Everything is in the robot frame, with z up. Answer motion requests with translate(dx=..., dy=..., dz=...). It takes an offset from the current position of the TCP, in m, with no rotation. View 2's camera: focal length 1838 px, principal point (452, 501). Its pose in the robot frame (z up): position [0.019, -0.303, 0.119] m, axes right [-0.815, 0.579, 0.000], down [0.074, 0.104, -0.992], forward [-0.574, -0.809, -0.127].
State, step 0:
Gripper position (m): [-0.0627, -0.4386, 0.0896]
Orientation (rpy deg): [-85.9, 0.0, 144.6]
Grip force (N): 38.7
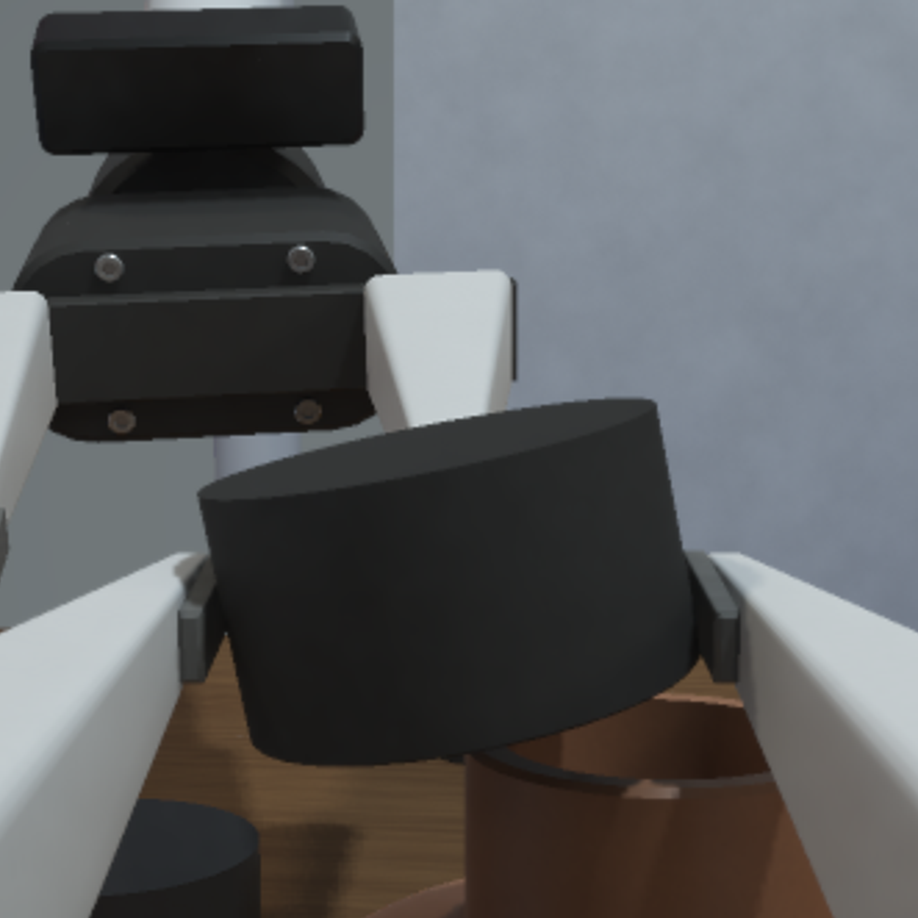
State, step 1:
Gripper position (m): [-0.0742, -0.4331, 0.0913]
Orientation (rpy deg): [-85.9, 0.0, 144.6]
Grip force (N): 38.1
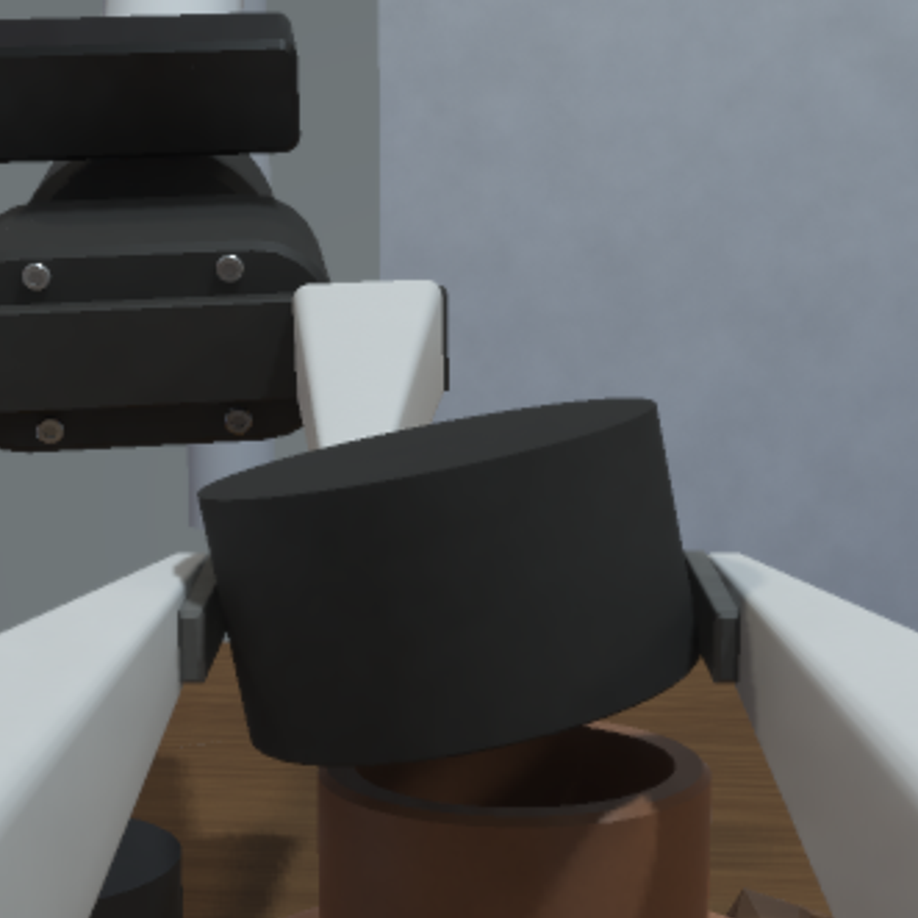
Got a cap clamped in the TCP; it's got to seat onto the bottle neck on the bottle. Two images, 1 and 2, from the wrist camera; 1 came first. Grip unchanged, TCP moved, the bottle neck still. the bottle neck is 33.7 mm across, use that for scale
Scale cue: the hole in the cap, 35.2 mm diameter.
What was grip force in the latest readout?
38.1 N
